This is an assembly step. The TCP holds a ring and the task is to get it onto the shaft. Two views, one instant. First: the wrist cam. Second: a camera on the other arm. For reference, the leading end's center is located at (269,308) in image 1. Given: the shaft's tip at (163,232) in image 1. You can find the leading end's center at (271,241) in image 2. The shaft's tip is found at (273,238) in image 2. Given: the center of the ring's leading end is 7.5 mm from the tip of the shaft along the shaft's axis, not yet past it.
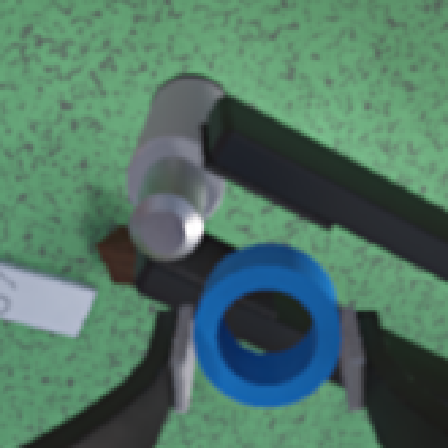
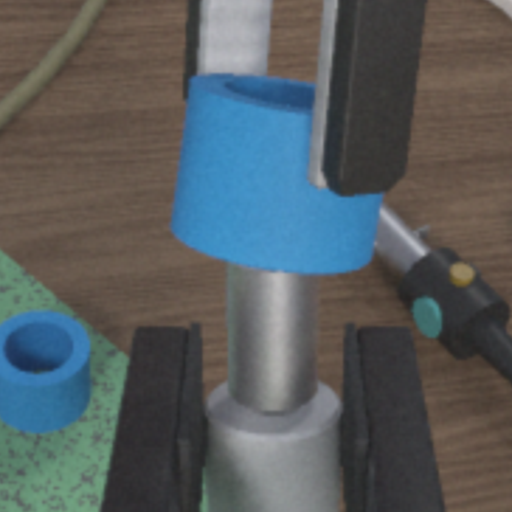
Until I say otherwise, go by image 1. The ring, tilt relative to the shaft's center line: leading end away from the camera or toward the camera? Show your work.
If it were straight, the ring would be seen about 26° from end-on
It's seen about 16° from end-on
Its back end leans 26 - 16 = 10° toward the camera, so its leading end points away from the camera
Answer: Away
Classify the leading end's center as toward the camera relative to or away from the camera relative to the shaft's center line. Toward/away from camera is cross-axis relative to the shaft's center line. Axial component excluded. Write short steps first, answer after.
Image 1: leading end at (269,308), shaft at (163,232)
Image 2: leading end at (271,241), shaft at (273,238)
Let g be the gap along the axis, d the offset away from image 1's camera, and s the offset to the right in image 1
s ≈ 18.0 mm
In image 1 it looks 8.1 mm out along the axis: 0.39 g + 0.91 d - 0.12 s = 8.1
In image 2 it looks -0.3 mm out along the axis: 0.93 g - 0.15 d - 0.34 s = -0.3
Solving: g = 7.6 mm, d = 8.0 mm
Answer: Away
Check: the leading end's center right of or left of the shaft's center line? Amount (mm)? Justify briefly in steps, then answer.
Leading end at (269,308), shaft at (163,232)
Gap along the axis ≈ 7.5 mm
Pushed straight on, it lands at (269,288)
Its miss has a component of 111.3 px right
Scale that way ≈ 6.18 px/mm
Offset = 111.3 / 6.18 = 18.0 mm
Answer: Right, 18.0 mm
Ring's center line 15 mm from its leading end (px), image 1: (267,336)
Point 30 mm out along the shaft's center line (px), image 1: (144,315)
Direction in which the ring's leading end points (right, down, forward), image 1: [0.03, -0.25, 0.97]
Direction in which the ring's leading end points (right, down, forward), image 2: [-0.15, 0.95, 0.28]
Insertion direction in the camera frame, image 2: [0.00, 0.92, 0.38]
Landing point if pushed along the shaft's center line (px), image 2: (271,306)
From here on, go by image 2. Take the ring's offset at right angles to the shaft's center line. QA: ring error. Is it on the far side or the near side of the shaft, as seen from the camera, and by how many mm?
Near side, 19.7 mm
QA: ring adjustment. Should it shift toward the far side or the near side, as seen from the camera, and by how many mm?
Far side, 19.7 mm
